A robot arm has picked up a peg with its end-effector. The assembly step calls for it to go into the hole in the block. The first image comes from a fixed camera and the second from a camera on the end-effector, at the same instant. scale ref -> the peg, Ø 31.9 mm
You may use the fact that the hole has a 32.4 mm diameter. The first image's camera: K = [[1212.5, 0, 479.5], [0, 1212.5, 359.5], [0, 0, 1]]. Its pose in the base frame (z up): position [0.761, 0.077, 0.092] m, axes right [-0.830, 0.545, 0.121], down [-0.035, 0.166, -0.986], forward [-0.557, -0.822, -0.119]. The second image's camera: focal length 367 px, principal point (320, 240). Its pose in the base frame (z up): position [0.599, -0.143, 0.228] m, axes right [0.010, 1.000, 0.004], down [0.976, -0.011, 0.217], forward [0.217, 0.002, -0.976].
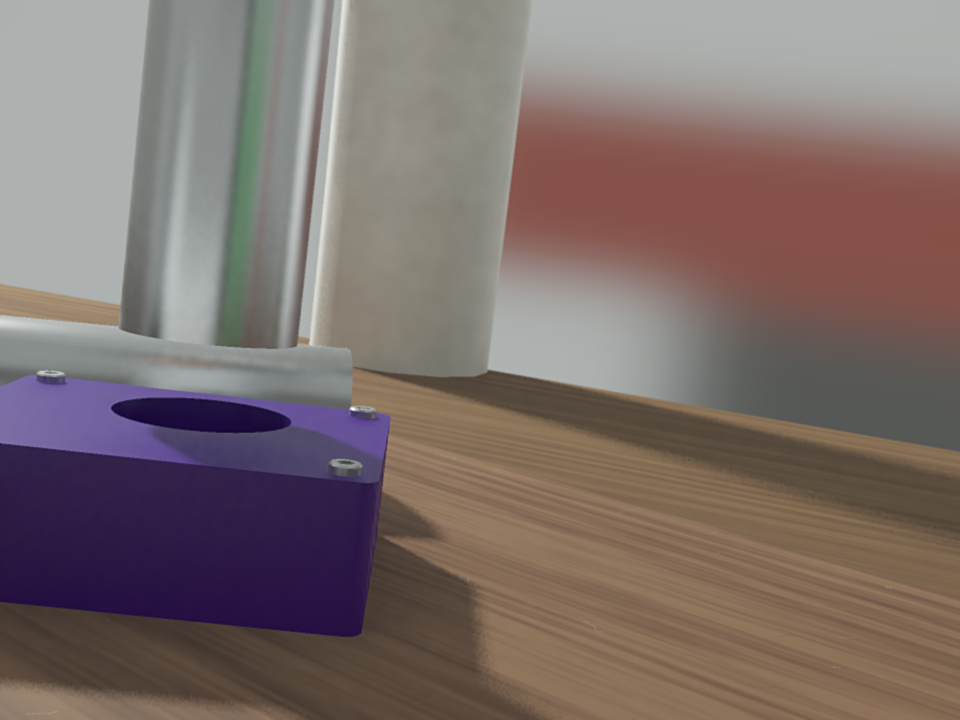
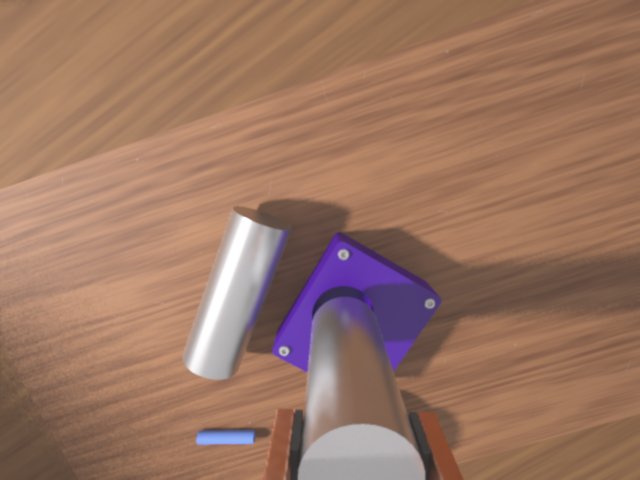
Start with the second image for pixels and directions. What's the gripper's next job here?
It's lined up and straight, so slide it straight in.
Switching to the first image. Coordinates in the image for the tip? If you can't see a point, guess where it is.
(209, 336)
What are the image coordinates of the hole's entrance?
(202, 414)
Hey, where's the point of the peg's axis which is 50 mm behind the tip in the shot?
(237, 57)
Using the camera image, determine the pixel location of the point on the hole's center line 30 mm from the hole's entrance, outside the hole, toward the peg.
(218, 251)
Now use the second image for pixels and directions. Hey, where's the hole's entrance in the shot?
(342, 315)
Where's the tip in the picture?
(344, 328)
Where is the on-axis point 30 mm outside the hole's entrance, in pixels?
(347, 343)
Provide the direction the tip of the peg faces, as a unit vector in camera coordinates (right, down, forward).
[0.02, -0.20, 0.98]
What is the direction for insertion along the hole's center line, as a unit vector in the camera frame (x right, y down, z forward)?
[0.00, -0.22, 0.98]
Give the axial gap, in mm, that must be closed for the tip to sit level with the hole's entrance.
14.5 mm
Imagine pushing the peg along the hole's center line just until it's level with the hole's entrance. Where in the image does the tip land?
(342, 315)
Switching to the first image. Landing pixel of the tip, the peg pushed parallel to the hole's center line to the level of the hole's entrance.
(202, 414)
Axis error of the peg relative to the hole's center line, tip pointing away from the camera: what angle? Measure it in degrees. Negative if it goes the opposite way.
-1
